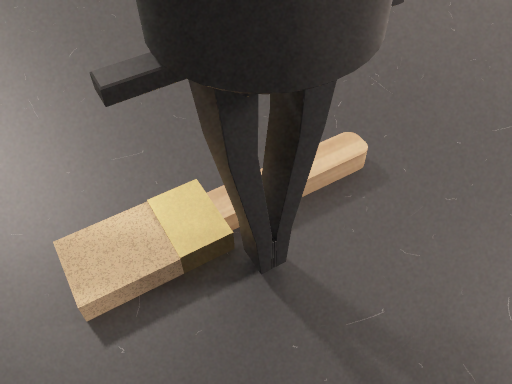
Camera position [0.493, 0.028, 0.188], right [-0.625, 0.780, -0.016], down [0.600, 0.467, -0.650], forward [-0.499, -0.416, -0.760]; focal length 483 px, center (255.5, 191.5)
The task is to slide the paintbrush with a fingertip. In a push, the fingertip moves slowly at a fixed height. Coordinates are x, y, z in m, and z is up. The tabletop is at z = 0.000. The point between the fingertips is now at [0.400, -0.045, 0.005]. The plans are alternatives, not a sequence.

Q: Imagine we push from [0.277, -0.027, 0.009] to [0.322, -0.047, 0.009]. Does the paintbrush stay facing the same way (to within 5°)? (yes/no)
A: yes

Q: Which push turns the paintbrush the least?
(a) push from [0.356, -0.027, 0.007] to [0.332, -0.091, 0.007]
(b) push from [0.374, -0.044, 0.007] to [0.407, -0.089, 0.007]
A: (b)

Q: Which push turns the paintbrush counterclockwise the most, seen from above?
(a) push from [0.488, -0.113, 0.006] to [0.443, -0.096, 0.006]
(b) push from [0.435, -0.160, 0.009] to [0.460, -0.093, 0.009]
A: (b)

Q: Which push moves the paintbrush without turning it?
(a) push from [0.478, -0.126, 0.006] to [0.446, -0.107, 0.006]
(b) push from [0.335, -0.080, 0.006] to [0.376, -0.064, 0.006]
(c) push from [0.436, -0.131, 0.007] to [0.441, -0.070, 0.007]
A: (a)

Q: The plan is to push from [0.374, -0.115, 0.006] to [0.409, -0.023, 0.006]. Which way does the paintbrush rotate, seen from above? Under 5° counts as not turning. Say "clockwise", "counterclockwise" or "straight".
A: clockwise

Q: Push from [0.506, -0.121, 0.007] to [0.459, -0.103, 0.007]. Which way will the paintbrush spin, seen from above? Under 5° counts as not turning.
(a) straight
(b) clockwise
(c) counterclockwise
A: a

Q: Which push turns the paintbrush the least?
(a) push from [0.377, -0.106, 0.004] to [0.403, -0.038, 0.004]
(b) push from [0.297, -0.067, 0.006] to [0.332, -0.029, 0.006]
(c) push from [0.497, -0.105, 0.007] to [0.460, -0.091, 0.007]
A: (c)

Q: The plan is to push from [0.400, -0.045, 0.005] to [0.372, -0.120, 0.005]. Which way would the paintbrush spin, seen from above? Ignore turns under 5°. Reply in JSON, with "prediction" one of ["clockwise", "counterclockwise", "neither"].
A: {"prediction": "counterclockwise"}
